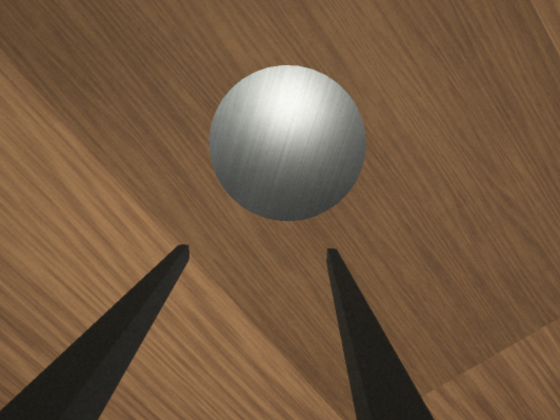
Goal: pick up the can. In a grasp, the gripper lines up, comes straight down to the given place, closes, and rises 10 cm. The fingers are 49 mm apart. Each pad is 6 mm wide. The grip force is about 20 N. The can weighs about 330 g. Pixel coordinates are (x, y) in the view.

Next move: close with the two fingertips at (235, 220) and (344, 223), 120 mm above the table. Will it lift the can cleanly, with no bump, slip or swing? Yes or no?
No
